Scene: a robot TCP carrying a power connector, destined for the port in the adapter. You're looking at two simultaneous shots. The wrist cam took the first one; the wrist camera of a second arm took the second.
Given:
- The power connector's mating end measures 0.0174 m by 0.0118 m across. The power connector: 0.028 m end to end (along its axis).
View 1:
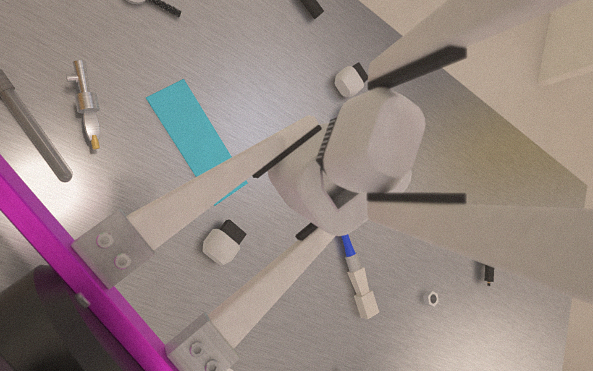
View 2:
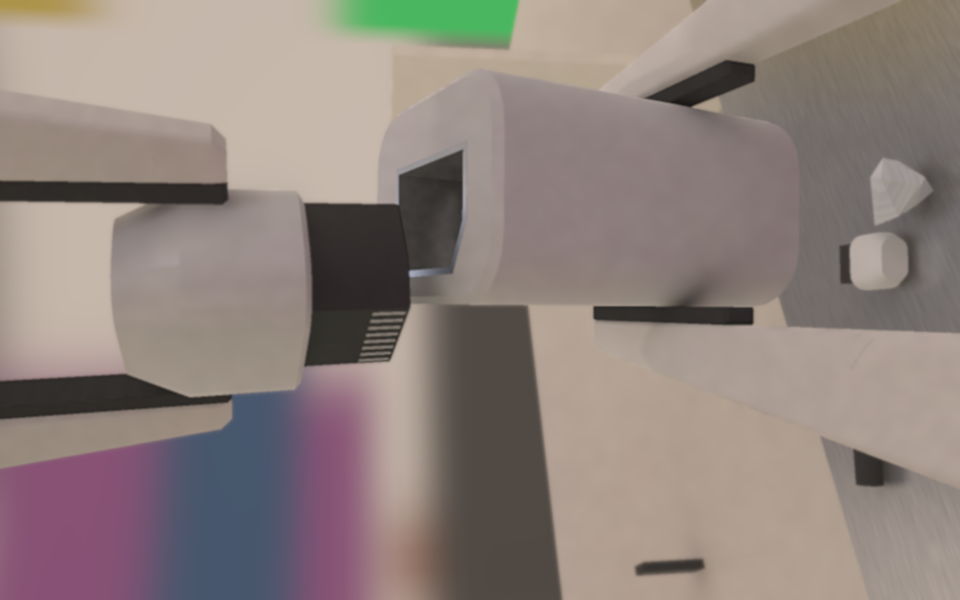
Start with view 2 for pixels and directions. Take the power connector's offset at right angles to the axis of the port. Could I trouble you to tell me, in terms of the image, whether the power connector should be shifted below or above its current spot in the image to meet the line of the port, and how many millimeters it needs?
Above, 9.0 mm
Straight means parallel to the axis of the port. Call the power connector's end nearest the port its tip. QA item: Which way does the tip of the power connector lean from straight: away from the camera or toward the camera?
The tip leans 9° toward the camera.
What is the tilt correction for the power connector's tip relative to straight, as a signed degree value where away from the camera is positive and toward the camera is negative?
+9°
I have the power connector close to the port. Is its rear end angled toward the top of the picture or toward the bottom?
Bottom
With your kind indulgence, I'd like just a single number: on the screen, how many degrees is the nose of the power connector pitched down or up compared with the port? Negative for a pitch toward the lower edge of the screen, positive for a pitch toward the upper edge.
+3°
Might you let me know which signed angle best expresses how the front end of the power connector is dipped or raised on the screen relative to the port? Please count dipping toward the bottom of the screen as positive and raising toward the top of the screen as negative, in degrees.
-3°
